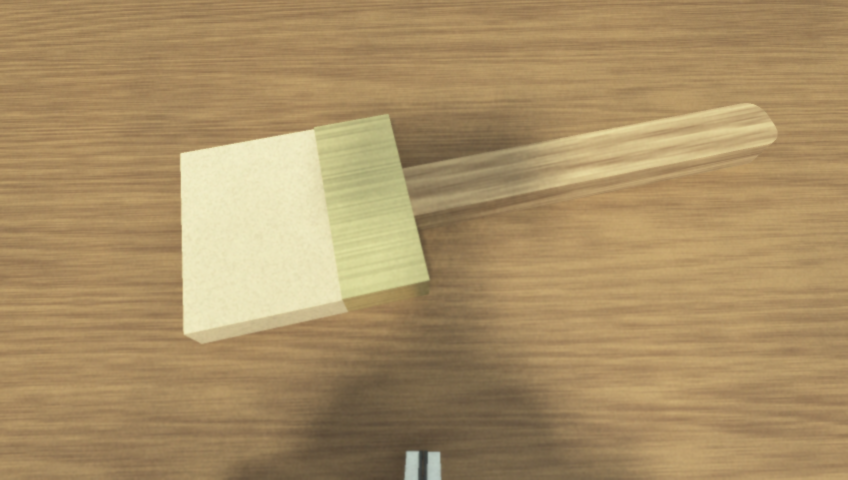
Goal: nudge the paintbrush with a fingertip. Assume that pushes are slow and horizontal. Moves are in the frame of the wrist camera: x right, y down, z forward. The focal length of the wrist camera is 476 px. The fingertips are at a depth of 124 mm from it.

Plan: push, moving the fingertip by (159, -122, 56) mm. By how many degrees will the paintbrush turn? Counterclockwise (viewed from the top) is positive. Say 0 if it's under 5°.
0
